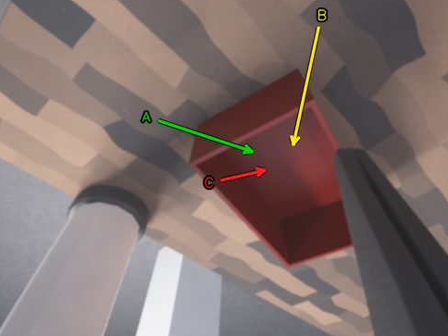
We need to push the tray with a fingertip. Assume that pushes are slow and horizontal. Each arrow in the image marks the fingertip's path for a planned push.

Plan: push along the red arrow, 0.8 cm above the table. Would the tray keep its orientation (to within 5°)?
Yes
